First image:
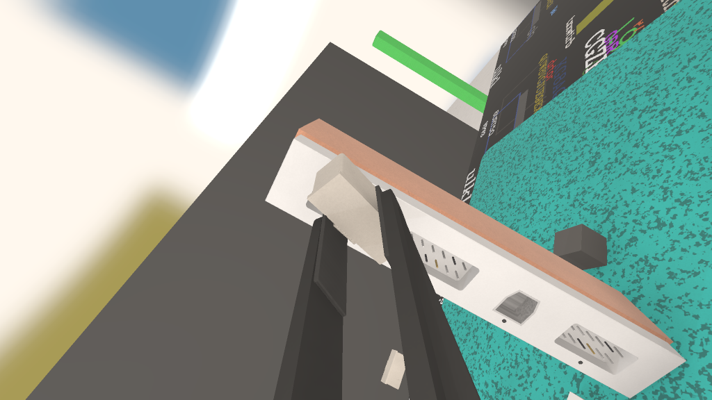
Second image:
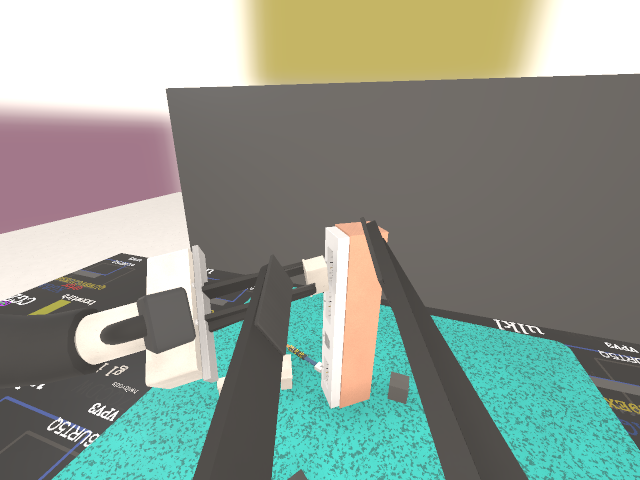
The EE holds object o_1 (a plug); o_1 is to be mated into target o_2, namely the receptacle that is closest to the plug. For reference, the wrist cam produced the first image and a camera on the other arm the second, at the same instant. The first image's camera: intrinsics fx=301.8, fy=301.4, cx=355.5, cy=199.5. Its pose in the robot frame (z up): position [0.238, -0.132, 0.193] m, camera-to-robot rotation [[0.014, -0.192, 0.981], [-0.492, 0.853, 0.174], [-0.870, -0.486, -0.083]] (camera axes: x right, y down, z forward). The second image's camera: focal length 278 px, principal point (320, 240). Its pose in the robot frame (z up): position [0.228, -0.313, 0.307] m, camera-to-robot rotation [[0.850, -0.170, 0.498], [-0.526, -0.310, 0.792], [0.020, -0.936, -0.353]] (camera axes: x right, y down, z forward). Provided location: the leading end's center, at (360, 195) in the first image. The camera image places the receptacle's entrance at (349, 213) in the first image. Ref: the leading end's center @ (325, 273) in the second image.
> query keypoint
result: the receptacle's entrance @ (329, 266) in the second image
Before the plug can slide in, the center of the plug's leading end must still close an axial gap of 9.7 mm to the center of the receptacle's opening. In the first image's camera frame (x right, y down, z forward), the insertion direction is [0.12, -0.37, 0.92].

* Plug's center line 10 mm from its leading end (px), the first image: (361, 208)
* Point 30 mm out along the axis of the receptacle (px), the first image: (338, 247)
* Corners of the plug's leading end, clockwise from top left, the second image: (322, 254), (327, 265), (329, 291), (324, 279)
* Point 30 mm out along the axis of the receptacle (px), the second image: (301, 270)
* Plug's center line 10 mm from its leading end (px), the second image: (316, 276)
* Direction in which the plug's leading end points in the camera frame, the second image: [0.95, -0.25, 0.16]
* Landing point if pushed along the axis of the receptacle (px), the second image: (335, 272)
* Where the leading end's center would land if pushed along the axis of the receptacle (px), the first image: (362, 187)
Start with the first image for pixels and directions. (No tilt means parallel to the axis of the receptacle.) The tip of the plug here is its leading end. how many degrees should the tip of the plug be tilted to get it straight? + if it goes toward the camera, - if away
-8°
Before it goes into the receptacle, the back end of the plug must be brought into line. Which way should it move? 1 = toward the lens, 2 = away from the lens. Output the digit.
1
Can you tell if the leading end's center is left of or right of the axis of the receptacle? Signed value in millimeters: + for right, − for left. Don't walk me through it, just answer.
2
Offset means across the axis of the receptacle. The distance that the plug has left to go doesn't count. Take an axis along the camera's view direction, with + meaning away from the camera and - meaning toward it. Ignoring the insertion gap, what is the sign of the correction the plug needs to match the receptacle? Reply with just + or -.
+
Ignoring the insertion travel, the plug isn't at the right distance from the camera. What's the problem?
It's too close to the camera.
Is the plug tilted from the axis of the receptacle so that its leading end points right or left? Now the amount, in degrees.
10 deg left
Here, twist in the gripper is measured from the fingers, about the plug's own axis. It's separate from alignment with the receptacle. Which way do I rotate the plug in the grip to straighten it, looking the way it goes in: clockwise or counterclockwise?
clockwise
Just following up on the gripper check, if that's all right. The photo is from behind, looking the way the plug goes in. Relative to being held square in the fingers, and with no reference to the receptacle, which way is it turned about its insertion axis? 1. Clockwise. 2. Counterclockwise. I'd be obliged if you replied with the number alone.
2
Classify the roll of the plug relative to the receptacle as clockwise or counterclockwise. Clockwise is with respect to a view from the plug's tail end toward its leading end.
Clockwise
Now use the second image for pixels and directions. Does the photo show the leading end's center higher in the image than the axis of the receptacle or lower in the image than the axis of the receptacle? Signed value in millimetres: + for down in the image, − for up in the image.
6
